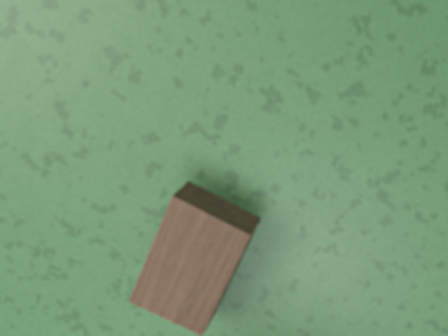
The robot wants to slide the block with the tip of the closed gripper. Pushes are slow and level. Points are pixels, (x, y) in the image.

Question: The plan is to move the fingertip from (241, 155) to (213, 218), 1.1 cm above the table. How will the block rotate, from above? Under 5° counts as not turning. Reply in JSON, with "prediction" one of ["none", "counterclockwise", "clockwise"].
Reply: {"prediction": "none"}
